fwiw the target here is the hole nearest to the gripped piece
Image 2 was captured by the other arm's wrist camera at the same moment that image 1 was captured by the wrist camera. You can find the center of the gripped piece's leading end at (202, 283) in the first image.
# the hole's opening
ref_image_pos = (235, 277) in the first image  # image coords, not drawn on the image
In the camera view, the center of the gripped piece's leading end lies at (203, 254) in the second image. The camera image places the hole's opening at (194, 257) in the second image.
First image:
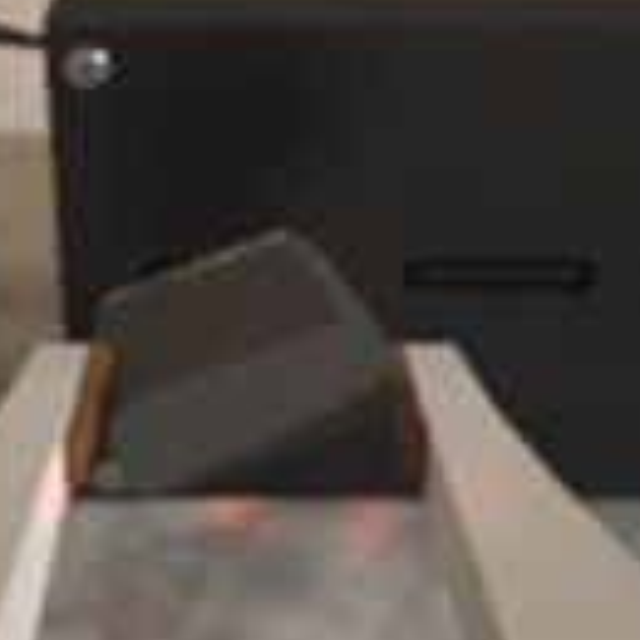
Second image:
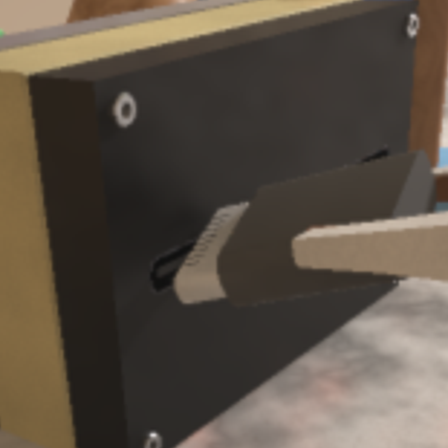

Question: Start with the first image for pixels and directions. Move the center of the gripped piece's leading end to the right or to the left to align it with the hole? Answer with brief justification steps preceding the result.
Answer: Tip at (202, 283), hole at (235, 277)
Gap along the axis ≈ 5.6 mm
Pushed straight in, it lands at (203, 259)
Its miss has a component of 32.6 px to the left
Scale that way ≈ 7.38 px/mm
Offset = 32.6 / 7.38 = 4.4 mm
Answer: Right
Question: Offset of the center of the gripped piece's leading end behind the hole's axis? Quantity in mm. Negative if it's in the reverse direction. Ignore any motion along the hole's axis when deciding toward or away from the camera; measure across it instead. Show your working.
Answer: The first image: tip at (202, 283), hole at (235, 277)
The second image: tip at (203, 254), hole at (194, 257)
Let g be the gap along the axis, d the offset away from the first image's camera, and s the offset to the right in the first image
s ≈ -4.4 mm
In the first image it looks 0.8 mm out along the axis: 0.57 g + 0.82 d + 0.02 s = 0.8
In the second image it looks 1.6 mm out along the axis: 0.82 g + 0.22 d + 0.53 s = 1.6
Solving: g = 5.5 mm, d = -2.8 mm
Answer: -2.8
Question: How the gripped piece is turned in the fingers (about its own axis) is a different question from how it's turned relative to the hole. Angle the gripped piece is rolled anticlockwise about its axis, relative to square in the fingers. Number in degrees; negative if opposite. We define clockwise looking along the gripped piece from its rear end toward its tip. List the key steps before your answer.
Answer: Across its tip, its midline runs from (105, 319) to (297, 247)
Square in the fingers, that would run from (100, 288) to (302, 278)
So it's rolled about 18° anticlockwise
Answer: +18
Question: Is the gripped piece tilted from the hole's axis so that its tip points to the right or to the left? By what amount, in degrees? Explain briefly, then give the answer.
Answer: Tip at (202, 283)
30 mm back along its center line: (237, 366)
If it were straight, that would be at (193, 443)
The difference has a component of 41.2 px to the right
At about 9.26 px/mm, that's 41.2 / 9.26 = 4.4 mm
Its rear end leans asin(4.4 / 30) = 8° that way, so its tip points to the left
Answer: Left, 8°
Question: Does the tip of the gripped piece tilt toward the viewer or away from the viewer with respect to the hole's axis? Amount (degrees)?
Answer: Away, 18°
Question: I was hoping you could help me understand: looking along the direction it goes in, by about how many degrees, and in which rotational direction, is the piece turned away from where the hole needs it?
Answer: 17° counterclockwise
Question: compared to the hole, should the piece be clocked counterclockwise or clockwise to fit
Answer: clockwise
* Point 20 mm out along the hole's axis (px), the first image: (234, 372)
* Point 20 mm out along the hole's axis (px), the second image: (279, 275)
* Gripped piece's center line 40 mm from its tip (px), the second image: (404, 213)
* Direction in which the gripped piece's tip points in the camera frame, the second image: [-0.83, 0.07, 0.55]
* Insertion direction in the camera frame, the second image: [-0.80, -0.27, 0.54]
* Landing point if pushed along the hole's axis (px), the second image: (180, 249)
